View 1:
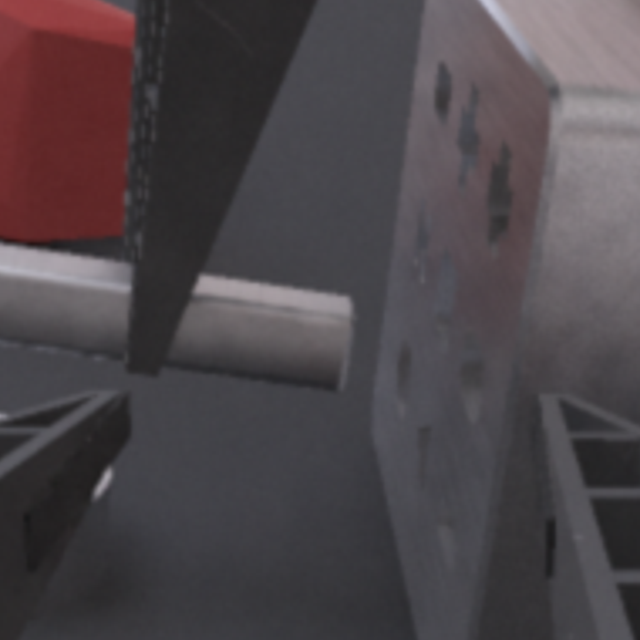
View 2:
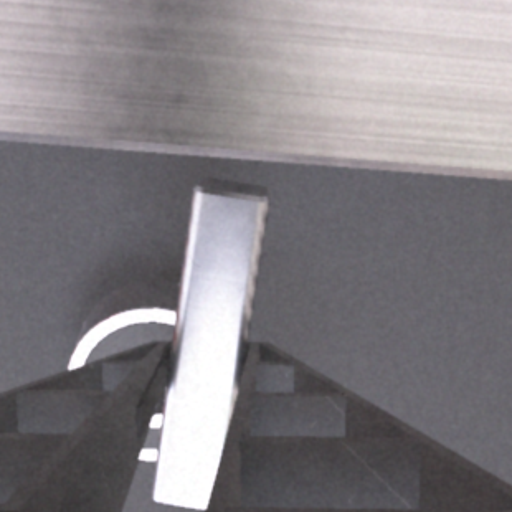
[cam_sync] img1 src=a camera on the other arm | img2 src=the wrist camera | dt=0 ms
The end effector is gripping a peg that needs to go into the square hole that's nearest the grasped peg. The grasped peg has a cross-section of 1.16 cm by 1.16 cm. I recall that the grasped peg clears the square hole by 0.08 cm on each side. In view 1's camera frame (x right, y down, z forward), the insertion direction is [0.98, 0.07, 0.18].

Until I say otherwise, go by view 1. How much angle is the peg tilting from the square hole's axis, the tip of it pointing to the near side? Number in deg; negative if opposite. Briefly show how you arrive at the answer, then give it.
If it were straight, the peg would be seen about 83° from end-on
It's seen about 85° from end-on
Its rear end leans 85 - 83 = 2° to the far side, so its tip points to the near side
Answer: 2
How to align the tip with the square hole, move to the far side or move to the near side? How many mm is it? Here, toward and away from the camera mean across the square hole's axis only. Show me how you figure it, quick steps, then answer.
View 1: tip at [347, 344], square hole at [444, 301]
View 2: tip at [233, 186], square hole at [208, 95]
Let g be the gap along the axis, d the offset away from view 1's camera, and s the offset downward in view 1
s ≈ 7.2 mm
In view 1 it looks 13.3 mm out along the axis: 0.98 g + 0.19 d = 13.3
In view 2 it looks 4.7 mm across the axis (right is positive): -0.92 d + 0.39 s = 4.7
Solving: g = 14.0 mm, d = -2.1 mm
Answer: far side, 2.1 mm
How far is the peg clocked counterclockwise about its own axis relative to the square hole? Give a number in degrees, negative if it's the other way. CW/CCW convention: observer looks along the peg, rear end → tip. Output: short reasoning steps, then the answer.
Across its tip, its midline runs from [341, 378] to [353, 311]
Matched to the square hole, that would run from [341, 376] to [354, 312]
So it's rolled about 6° counterclockwise
Answer: 6
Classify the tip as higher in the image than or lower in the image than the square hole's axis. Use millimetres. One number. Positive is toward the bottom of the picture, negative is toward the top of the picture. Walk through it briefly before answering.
Tip at [347, 344], square hole at [444, 301]
Gap along the axis ≈ 14.0 mm
Pushed straight in, it lands at [444, 350]
Its miss has a component of 49.8 px toward the bottom of the picture
Scale that way ≈ 6.92 px/mm
Offset = 49.8 / 6.92 = 7.2 mm
Answer: 7.2
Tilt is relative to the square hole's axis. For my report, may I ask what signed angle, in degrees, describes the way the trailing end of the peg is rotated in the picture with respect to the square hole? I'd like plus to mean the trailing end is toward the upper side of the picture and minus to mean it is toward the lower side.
+5°
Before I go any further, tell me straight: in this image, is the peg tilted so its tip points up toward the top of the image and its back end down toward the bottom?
No
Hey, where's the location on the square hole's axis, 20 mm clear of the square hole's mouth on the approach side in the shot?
[307, 291]
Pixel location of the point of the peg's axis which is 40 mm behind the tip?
[63, 303]
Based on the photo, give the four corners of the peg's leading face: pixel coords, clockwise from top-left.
[352, 300], [355, 322], [343, 390], [340, 366]
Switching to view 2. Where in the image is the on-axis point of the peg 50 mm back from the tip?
[190, 481]
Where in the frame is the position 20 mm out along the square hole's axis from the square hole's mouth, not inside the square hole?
[198, 233]
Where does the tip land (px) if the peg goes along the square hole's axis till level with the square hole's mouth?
[241, 92]
